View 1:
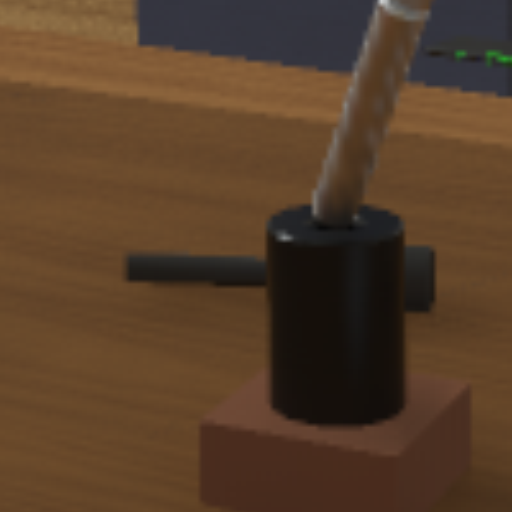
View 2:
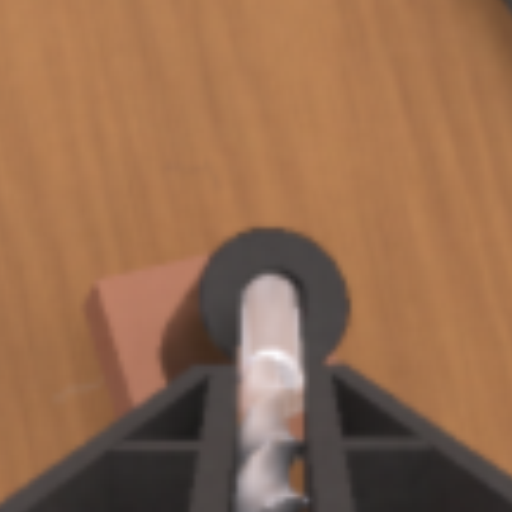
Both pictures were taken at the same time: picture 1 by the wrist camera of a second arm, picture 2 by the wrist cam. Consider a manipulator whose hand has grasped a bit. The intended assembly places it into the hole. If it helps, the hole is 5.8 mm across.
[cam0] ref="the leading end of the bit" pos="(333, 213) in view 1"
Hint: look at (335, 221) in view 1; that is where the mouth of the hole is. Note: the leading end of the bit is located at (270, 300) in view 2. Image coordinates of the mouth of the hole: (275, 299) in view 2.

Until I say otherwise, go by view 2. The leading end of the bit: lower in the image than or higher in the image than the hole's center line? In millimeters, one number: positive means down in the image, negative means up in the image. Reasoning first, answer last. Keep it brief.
Leading end at (270, 300), hole at (275, 299)
Gap along the axis ≈ 1.3 mm
Pushed straight in, it lands at (267, 304)
Its miss has a component of 5.1 px down in the image
Scale that way ≈ 9.2 px/mm
Offset = 5.1 / 9.2 = 0.6 mm
Answer: 0.6

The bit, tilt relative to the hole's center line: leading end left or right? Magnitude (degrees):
Right, 11°

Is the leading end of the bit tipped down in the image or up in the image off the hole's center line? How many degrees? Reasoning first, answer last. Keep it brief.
Leading end at (270, 300)
50 mm back along its center line: (271, 436)
If it were straight, that would be at (420, 115)
The difference has a component of 301.3 px down in the image
At about 12.25 px/mm, that's 301.3 / 12.25 = 24.6 mm
Its top leans asin(24.6 / 50) = 29° that way, so its leading end points up in the image
Answer: Up, 29°
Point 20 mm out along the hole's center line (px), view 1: (333, 56)
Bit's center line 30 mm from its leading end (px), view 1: (396, 25)
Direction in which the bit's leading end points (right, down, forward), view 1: [-0.15, 0.74, 0.65]
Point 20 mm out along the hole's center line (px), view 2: (326, 238)
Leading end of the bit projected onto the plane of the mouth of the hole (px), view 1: (333, 224)
